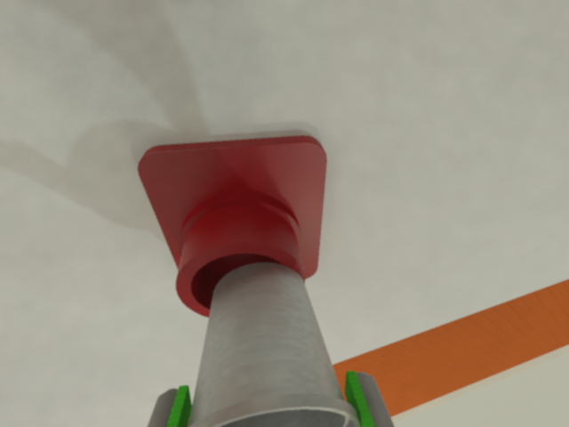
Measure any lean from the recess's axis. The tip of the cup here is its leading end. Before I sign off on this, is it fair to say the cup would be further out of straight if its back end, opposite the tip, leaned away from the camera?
No
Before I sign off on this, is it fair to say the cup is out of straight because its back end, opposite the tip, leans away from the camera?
No
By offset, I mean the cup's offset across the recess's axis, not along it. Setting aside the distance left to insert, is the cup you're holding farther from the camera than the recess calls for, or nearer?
Farther
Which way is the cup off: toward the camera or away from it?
Away from the camera, 3.2 mm.
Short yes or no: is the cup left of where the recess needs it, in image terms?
No
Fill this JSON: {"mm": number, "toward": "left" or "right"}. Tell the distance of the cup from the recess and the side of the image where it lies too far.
{"mm": 5.4, "toward": "right"}
